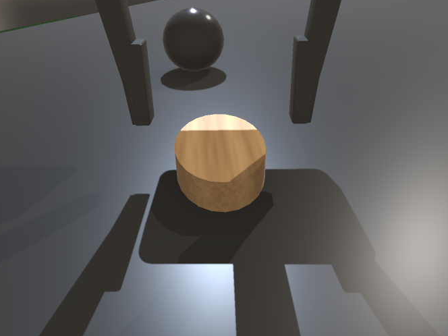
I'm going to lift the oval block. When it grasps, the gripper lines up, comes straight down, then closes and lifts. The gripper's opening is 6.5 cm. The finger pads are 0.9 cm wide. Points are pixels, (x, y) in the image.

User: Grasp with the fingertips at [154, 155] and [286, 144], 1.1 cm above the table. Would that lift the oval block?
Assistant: Yes.
